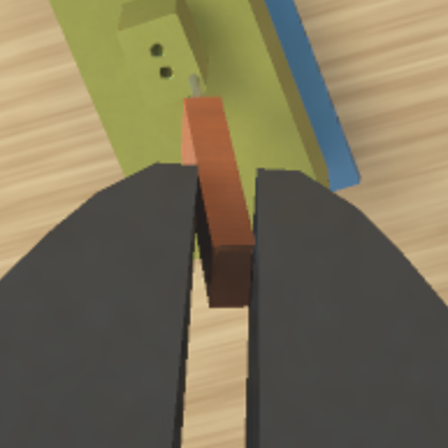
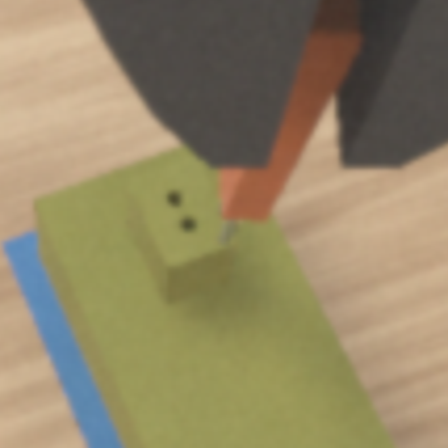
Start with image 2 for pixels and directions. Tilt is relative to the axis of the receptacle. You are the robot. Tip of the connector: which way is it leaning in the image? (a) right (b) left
b
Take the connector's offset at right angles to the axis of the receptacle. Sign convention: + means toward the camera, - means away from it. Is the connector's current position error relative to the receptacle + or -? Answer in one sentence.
The error is +.
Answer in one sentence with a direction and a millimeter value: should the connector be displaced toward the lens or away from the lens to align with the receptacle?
It should be displaced 2 mm away from the lens.
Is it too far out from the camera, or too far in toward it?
Too far in toward the camera, 2 mm.
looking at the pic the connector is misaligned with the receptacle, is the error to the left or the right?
to the right
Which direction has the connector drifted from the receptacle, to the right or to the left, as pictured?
It has drifted to the right.
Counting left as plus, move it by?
4 mm
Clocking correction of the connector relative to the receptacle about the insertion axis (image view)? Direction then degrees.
CCW 22.7 deg
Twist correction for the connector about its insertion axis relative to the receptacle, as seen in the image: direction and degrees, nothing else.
counterclockwise 22.7°
